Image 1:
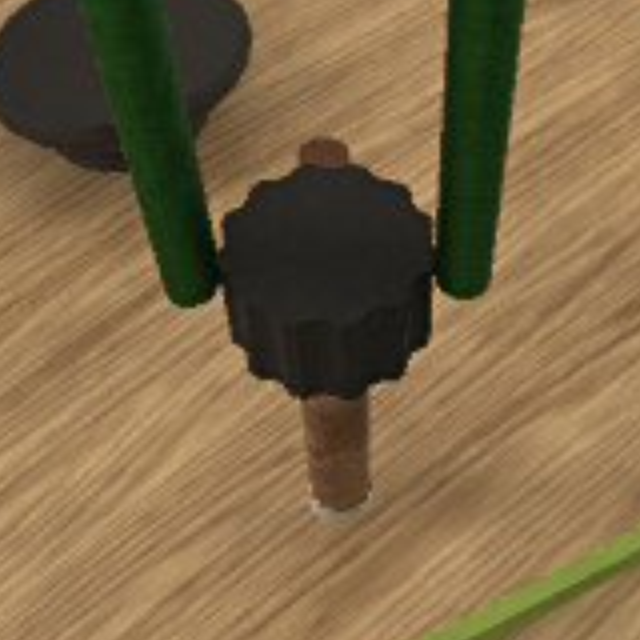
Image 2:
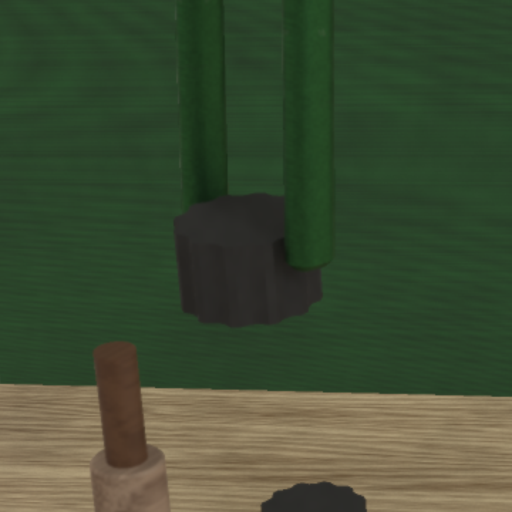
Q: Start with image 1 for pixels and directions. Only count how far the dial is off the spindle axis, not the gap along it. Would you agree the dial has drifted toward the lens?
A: Yes
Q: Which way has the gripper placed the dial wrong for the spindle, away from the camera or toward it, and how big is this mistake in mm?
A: Toward the camera, 32.5 mm.
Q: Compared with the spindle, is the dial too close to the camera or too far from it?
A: Too close
